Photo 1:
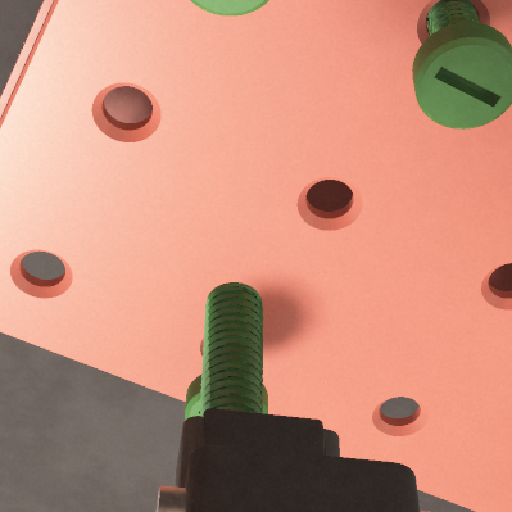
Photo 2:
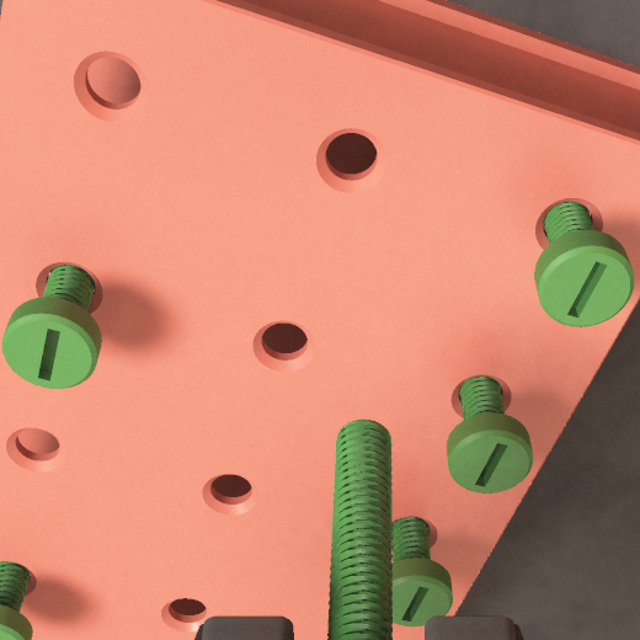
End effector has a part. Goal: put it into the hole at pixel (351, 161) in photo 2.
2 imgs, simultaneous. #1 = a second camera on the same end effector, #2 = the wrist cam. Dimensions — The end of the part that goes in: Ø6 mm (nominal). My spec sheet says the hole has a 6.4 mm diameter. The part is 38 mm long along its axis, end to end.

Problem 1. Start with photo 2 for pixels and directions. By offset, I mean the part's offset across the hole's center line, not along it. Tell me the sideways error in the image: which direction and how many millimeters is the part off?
Right, 0.8 mm
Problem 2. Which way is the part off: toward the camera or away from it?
Away from the camera, 14.4 mm.
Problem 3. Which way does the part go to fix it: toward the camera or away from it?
Toward the camera, 14.4 mm.
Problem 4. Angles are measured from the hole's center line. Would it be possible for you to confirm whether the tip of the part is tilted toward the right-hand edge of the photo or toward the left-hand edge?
It is tilted toward the right-hand edge.
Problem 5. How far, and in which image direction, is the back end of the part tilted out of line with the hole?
2° to the left
